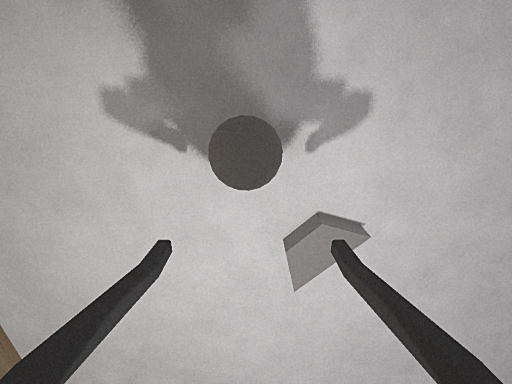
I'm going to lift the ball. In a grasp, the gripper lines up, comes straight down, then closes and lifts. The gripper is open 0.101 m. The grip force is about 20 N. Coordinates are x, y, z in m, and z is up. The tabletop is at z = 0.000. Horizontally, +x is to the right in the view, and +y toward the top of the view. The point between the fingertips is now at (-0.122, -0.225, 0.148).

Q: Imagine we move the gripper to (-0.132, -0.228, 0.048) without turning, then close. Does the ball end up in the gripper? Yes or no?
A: No
